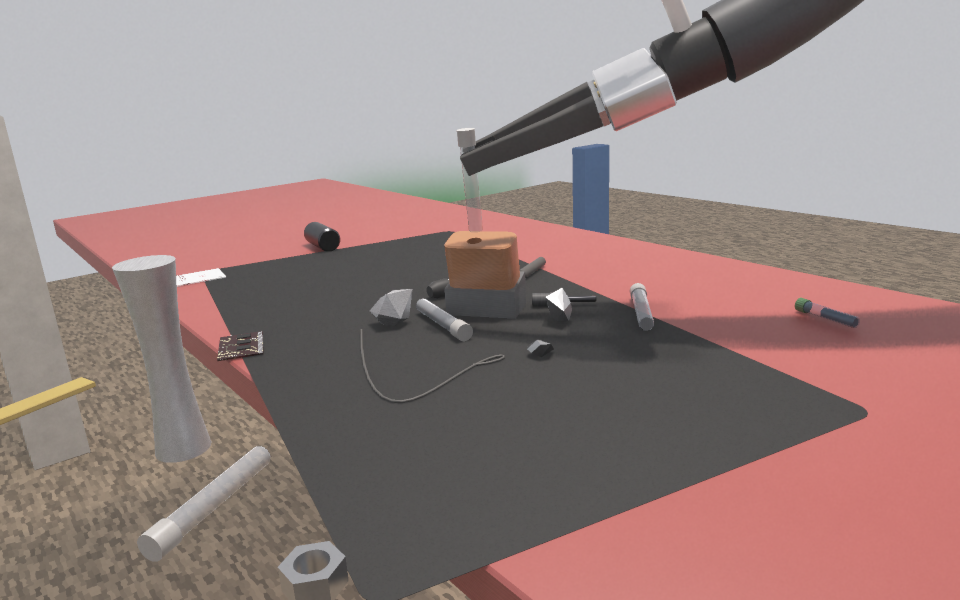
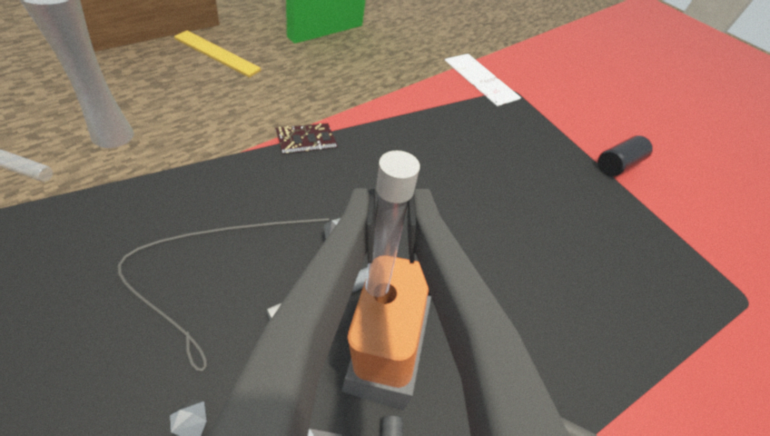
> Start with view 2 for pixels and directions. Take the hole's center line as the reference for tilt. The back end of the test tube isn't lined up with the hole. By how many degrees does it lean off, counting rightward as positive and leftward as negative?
+7°
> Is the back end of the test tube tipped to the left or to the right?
right
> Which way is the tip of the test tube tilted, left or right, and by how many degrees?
Left, 7 degrees
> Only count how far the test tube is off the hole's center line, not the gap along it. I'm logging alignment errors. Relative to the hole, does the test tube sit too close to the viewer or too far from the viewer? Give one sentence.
It sits too close to the viewer.
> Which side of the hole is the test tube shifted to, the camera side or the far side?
The camera side, 3 mm.
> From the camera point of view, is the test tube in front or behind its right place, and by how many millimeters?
In front, 3 mm
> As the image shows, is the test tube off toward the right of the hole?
No
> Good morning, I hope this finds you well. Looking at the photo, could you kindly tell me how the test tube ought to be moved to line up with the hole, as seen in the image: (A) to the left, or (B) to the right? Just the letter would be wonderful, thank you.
B
